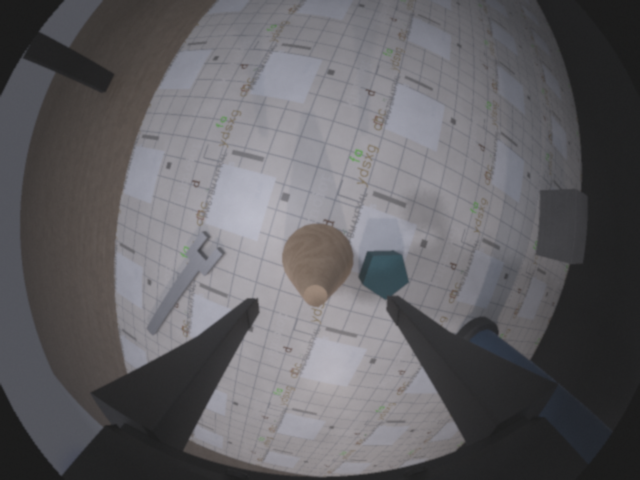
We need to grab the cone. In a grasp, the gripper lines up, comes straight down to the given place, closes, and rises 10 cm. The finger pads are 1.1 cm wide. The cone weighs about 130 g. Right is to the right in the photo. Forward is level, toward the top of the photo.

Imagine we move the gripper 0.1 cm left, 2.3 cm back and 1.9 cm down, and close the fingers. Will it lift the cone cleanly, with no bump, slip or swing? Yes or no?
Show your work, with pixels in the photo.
Open fingertips: (266, 321) and (375, 319)
Their height above the table: 8.6 cm
Way in: clear.
Between the pads: nothing. They close 1.1 cm to the side of it.
Answer: No

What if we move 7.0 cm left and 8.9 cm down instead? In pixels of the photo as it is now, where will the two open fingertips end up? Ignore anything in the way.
(220, 268) and (294, 269)

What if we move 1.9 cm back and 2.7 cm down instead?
(270, 312) and (374, 310)

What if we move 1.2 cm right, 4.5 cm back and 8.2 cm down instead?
(293, 312) and (372, 310)

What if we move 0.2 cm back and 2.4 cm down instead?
(267, 295) and (377, 293)
